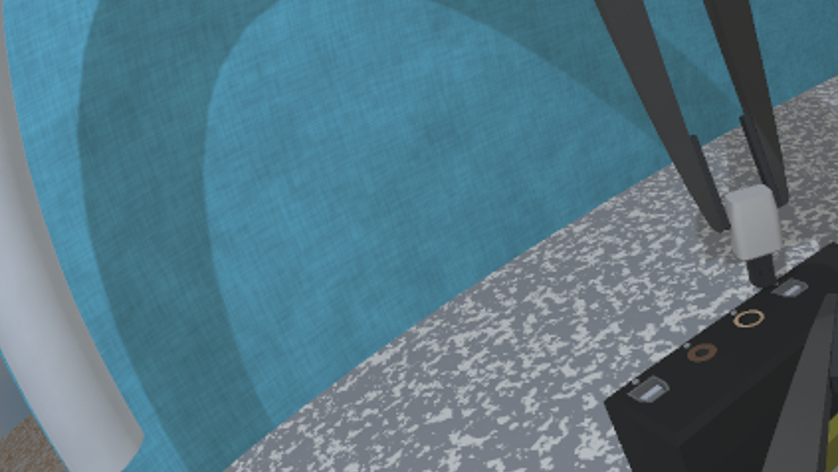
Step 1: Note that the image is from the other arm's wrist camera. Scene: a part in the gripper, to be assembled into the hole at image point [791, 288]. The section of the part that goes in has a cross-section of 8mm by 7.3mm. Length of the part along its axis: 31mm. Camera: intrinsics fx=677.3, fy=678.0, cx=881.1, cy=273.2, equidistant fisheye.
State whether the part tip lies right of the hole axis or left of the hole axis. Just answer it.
left
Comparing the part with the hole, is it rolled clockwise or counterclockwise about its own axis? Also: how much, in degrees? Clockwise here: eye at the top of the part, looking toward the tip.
Unclear from this view: probably between 53° clockwise and 15° clockwise. I'd look again from closer, or from another side.
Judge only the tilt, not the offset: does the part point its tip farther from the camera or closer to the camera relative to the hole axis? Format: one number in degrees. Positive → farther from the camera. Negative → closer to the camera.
0
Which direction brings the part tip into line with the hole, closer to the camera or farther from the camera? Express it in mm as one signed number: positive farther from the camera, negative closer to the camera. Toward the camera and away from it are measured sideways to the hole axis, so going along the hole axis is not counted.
-4.8
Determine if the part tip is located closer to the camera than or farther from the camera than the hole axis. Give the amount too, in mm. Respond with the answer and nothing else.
farther, 4.8 mm
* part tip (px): [764, 282]
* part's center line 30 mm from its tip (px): [748, 197]
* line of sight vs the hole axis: 61°
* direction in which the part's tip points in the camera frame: [0.08, 0.87, 0.48]
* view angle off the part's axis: 62°
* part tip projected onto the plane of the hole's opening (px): [765, 285]
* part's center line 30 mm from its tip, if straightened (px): [748, 197]
